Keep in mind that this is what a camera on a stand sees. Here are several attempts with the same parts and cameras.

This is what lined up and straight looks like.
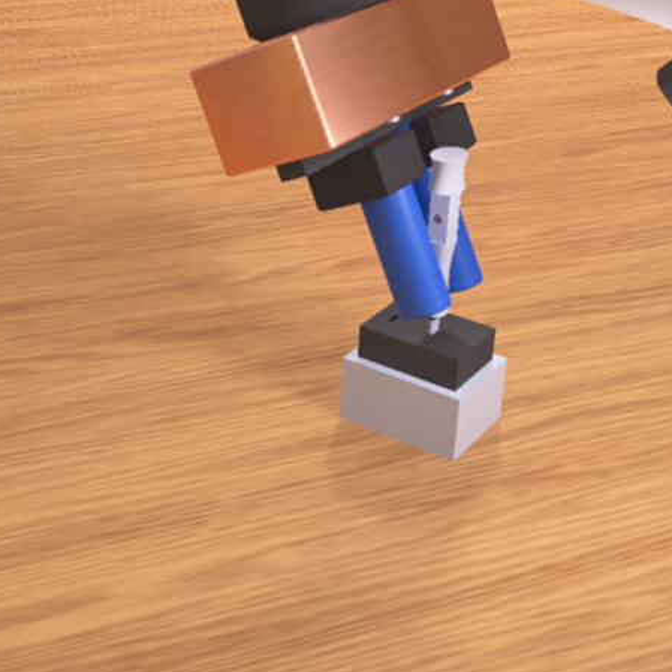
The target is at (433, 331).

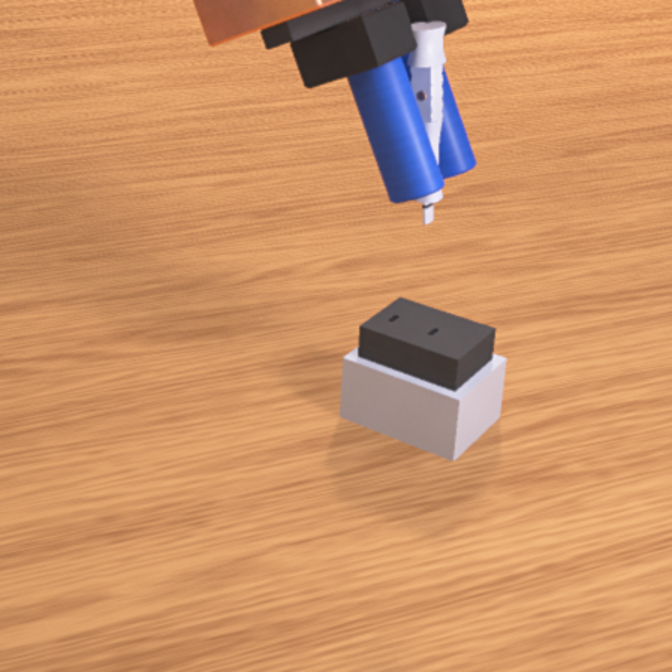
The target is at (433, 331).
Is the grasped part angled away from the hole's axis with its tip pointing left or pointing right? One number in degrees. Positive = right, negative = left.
5
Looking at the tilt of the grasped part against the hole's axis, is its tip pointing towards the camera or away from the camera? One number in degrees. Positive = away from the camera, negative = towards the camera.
-4
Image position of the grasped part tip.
(427, 221)
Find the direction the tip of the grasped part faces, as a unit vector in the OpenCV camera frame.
[0.05, 0.94, 0.32]
